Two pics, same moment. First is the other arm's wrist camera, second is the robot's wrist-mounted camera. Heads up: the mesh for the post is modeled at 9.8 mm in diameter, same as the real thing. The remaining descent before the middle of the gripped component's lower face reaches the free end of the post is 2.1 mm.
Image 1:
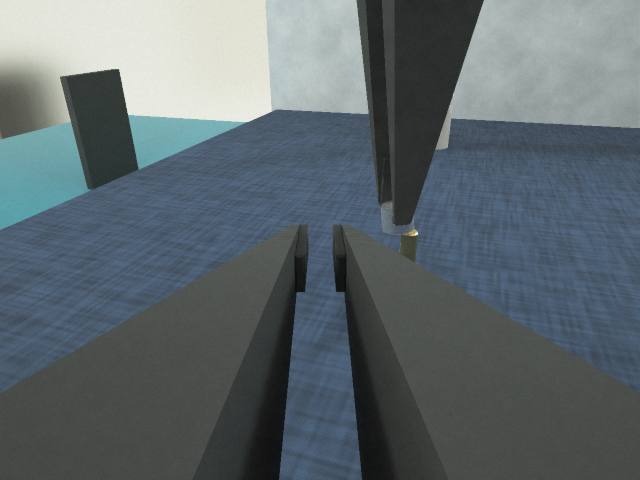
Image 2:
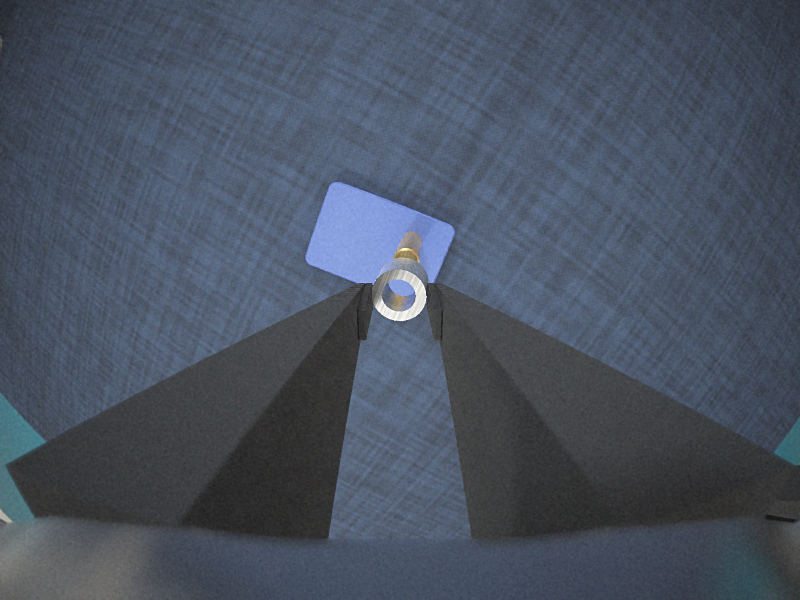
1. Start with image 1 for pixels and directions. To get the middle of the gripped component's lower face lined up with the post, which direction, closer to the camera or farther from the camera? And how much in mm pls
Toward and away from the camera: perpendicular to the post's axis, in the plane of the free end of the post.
farther, 2.2 mm

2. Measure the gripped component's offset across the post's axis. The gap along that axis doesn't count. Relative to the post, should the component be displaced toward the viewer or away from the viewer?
Away from the viewer

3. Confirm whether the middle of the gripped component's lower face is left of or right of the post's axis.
left

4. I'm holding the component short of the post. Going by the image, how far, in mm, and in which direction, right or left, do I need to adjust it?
6.6 mm, right

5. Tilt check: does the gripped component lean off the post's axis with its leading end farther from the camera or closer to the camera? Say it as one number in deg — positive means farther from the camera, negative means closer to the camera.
-1
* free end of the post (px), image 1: [409, 231]
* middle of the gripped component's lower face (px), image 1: [398, 228]
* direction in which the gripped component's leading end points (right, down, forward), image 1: [0.12, 0.90, 0.41]
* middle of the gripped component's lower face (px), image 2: [403, 281]
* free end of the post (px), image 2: [405, 261]
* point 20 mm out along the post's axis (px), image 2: [402, 273]
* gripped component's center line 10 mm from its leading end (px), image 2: [400, 291]
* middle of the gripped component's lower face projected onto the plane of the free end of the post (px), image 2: [404, 280]
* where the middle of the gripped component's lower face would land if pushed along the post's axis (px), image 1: [398, 232]

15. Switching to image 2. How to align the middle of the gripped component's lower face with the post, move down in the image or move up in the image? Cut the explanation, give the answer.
up

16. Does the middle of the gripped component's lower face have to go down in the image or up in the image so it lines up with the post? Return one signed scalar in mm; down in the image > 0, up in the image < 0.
-6.9
